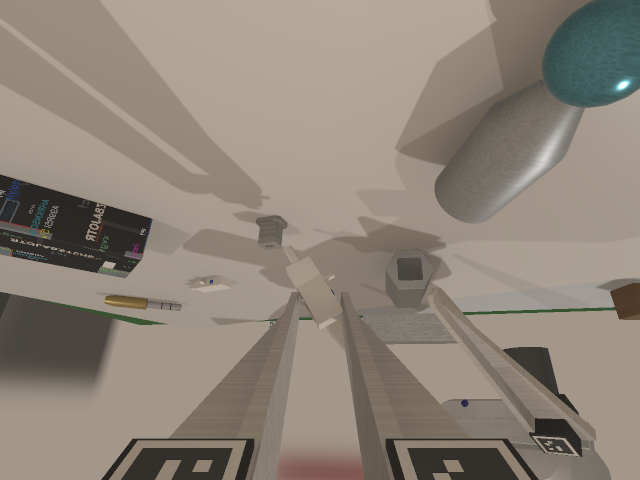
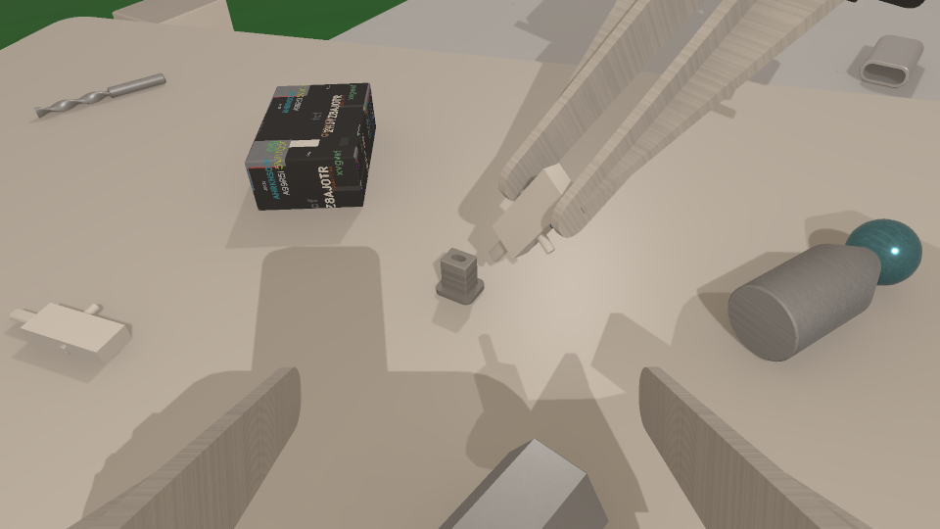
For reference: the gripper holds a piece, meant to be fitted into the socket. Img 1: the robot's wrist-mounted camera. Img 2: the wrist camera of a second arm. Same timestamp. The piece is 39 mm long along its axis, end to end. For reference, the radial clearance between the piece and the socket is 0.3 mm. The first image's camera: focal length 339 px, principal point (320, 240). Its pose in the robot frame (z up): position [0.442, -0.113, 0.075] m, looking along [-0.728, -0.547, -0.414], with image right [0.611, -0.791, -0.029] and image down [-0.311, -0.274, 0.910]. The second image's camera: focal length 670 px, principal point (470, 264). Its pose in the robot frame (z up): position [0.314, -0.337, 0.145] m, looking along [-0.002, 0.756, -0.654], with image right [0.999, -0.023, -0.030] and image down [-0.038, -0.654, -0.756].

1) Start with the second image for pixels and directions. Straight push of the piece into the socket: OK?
No. Tilt the piece's tail end 26° left and 20° away from the camera, pivoting on its leading end. Twist it 20° counterclockwise, as seen from its tail end. Move the piece 10 mm left and 3 mm away from the camera. Then push it straight in.
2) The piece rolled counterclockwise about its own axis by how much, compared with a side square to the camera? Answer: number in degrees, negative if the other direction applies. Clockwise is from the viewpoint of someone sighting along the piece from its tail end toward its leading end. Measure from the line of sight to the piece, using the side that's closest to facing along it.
-17
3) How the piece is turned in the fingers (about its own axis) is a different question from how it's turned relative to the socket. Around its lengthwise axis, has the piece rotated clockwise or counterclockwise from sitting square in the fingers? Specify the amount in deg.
Counterclockwise, 3°
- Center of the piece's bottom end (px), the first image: (287, 247)
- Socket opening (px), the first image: (269, 246)
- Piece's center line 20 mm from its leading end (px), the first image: (308, 282)
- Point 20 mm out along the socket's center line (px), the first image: (265, 287)
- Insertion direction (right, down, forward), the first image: [0.03, -0.91, 0.41]
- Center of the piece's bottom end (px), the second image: (493, 256)
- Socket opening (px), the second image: (458, 257)
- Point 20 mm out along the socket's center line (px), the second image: (455, 203)
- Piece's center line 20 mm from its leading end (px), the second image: (526, 222)
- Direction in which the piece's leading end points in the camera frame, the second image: [-0.42, 0.45, 0.78]
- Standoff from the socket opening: 3 mm
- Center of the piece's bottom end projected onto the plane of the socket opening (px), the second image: (493, 263)
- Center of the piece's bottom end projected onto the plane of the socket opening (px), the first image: (287, 241)
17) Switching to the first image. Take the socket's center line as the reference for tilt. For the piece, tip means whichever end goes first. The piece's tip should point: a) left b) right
b
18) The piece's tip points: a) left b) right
a
